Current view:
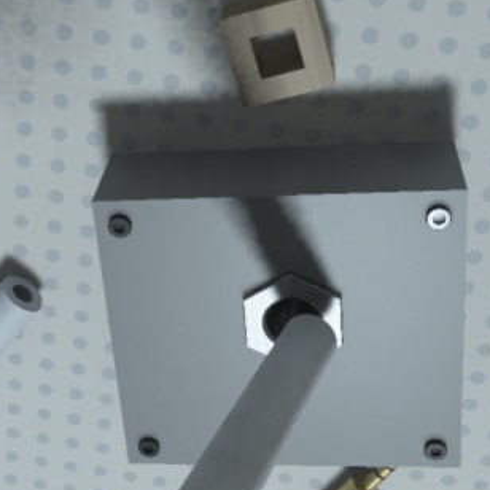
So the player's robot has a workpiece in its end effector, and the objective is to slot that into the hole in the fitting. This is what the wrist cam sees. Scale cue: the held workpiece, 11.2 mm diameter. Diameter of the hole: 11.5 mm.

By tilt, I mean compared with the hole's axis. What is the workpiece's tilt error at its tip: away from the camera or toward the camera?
The tip is off by 7° away from the camera.
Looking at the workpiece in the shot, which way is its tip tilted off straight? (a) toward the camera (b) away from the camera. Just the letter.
b
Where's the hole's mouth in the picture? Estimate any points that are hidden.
[292, 323]
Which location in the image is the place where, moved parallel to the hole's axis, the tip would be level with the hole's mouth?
[310, 319]
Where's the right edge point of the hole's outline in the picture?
[320, 324]
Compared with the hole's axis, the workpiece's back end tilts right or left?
Left
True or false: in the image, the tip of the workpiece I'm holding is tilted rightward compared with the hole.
True
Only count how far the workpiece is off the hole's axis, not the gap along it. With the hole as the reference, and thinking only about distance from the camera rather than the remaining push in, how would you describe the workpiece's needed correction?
Further from the camera
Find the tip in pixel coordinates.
[310, 339]
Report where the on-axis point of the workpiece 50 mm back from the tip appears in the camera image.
[232, 471]
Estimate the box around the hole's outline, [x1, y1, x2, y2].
[265, 300, 320, 346]
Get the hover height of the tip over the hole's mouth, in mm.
7.5 mm
